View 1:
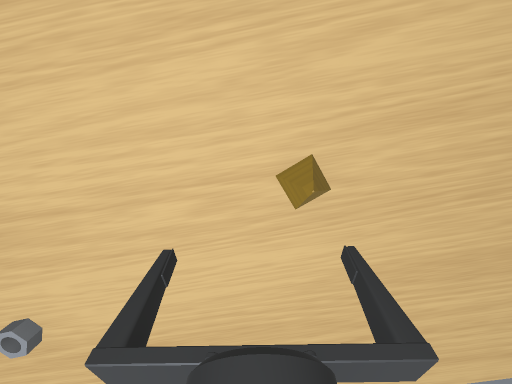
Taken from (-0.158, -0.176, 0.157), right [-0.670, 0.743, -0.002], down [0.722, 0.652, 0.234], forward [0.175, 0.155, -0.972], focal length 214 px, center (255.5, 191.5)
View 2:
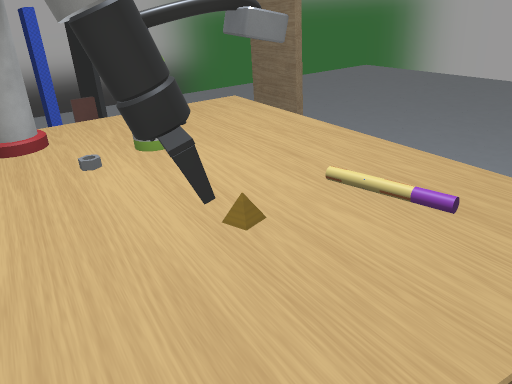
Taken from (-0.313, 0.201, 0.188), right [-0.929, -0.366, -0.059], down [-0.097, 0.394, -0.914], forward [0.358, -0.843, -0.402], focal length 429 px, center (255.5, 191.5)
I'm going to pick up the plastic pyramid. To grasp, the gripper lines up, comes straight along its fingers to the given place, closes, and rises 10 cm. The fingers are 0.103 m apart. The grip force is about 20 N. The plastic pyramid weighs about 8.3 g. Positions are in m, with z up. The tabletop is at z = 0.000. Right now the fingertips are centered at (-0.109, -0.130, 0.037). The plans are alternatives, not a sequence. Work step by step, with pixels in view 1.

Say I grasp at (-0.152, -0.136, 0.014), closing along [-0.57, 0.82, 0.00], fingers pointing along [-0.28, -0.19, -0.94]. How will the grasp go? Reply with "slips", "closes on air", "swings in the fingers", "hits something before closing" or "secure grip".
Open fingertips: (219, 178) and (368, 197)
Their height above the table: 0.014 m
Way in: clear.
The fingers overlap it by 0.012 m from their tips.
They meet a corner or a slope.
That's too steep for friction to hold.
Answer: slips

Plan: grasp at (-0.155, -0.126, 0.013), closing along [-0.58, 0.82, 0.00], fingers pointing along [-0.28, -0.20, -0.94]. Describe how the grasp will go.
Open fingertips: (233, 185) and (380, 202)
Their height above the table: 0.013 m
Way in: clear.
The fingers overlap it by 0.009 m from their tips.
They meet a corner or a slope.
That's too steep for friction to hold.
Answer: It slips out of the fingers as they lift.
